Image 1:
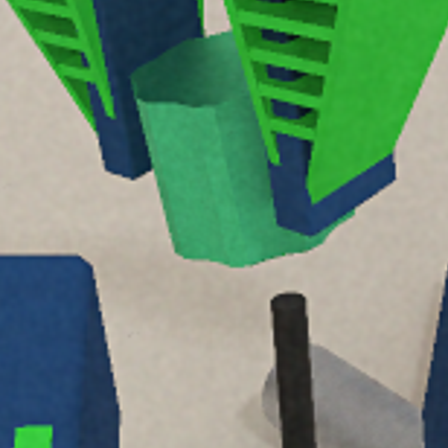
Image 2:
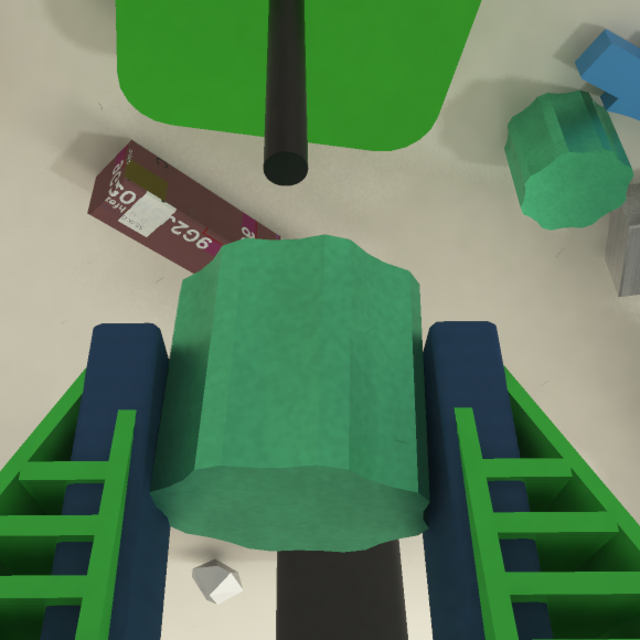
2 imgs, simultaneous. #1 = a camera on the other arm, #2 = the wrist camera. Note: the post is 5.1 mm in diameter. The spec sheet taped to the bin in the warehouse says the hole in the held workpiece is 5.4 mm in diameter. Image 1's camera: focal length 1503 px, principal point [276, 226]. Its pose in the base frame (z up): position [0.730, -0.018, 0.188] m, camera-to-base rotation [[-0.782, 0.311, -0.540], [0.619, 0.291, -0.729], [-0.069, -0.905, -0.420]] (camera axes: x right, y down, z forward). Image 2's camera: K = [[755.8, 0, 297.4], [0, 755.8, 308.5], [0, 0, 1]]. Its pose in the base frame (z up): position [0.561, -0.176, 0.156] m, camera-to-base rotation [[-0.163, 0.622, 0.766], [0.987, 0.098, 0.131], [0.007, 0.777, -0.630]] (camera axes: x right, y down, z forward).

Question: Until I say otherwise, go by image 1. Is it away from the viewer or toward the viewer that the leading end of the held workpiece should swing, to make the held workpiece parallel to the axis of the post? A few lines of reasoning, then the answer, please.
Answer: If it were straight, the held workpiece would be seen about 66° from end-on
It's seen about 63° from end-on
Its tail end leans 66 - 63 = 3° toward the viewer, so its leading end points away from the viewer
So: toward
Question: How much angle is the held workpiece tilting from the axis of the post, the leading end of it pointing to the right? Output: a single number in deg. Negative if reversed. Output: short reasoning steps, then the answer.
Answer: Leading end at [261, 218]
20 mm back along its center line: [231, 81]
If it were straight, that would be at [250, 76]
The difference has a component of 18.6 px to the left
At about 7.84 px/mm, that's 18.6 / 7.84 = 2.4 mm
Its tail end leans asin(2.4 / 20) = 7° that way, so its leading end points to the right
So: 7
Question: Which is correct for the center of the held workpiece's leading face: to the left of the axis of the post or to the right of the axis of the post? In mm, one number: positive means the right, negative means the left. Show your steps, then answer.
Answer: Leading end at [261, 218], post at [288, 300]
Gap along the axis ≈ 15.4 mm
Pushed straight on, it lands at [269, 320]
Its miss has a component of 20.0 px to the left
Scale that way ≈ 7.18 px/mm
Offset = 20.0 / 7.18 = 2.8 mm
So: -2.8
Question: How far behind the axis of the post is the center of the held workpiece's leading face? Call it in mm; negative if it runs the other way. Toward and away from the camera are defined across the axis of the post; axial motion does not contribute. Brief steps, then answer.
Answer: Image 1: leading end at [261, 218], post at [288, 300]
Image 2: leading end at [301, 306], post at [285, 169]
Let g be the gap along the axis, d the offset away from image 1's camera, and s the offset to the right in image 1
s ≈ -2.8 mm
In image 1 it looks 11.2 mm out along the axis: 0.89 g + 0.46 d = 11.2
In image 2 it looks 14.3 mm out along the axis: 0.65 g - 0.54 d - 0.54 s = 14.3
Solving: g = 15.3 mm, d = -5.3 mm
So: -5.3
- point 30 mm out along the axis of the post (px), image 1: [273, 100]
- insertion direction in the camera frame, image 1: [0.07, 0.90, 0.42]
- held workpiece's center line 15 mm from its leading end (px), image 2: [294, 437]
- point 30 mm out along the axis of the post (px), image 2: [284, 393]
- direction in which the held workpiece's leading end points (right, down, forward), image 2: [0.05, -0.84, 0.54]
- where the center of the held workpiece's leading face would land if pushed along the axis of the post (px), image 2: [300, 206]
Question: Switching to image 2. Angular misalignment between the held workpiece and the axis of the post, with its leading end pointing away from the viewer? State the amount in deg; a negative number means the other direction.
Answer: -7
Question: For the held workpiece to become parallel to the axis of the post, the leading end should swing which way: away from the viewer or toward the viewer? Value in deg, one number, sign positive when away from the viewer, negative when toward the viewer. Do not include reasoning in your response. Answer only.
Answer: 7
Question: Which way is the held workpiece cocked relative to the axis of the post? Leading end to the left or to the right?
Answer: right
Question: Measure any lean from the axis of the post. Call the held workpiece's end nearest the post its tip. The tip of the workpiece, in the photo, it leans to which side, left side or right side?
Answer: right
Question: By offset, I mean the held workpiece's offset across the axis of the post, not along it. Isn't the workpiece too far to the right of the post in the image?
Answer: Yes
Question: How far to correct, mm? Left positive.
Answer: 1.7 mm
